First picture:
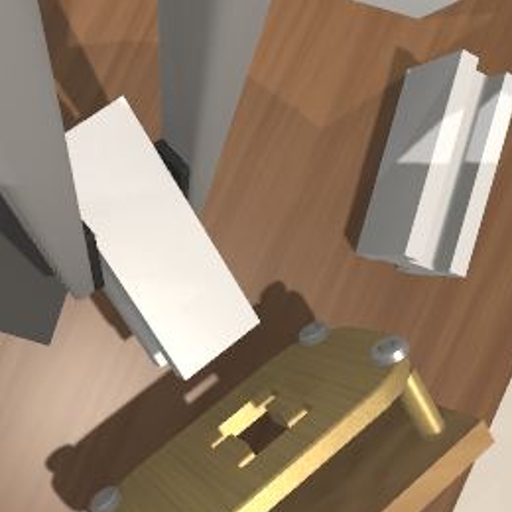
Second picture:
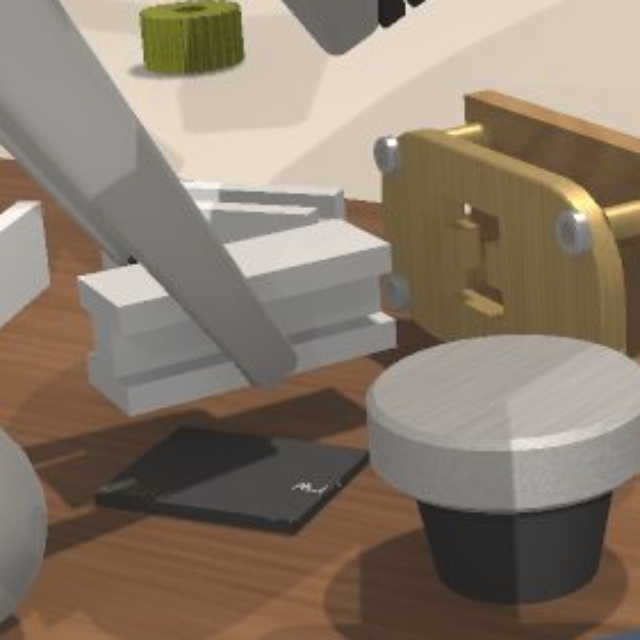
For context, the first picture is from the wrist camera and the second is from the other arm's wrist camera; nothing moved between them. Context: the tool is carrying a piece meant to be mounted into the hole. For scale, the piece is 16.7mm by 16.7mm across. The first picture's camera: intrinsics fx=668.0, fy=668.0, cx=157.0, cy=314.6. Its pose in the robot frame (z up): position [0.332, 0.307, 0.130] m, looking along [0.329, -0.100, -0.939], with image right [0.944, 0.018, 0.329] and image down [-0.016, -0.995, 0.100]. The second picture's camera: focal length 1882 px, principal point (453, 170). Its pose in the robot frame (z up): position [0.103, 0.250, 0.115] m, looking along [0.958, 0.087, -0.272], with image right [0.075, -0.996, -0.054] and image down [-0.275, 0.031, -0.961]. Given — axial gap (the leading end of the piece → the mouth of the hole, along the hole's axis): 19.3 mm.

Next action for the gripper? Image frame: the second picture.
It's lined up and straight, so guide it straight in.
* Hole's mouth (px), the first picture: (255, 424)
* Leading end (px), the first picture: (204, 343)
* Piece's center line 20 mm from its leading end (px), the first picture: (145, 252)
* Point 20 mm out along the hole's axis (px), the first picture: (201, 340)
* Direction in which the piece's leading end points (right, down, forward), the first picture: [0.53, 0.80, 0.27]
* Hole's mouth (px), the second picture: (472, 257)
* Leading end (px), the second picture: (367, 281)
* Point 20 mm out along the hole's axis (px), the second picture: (363, 283)
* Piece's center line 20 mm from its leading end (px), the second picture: (251, 309)
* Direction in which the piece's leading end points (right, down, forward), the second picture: [0.86, -0.18, 0.48]
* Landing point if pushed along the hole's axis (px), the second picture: (472, 256)
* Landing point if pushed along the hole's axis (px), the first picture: (256, 424)
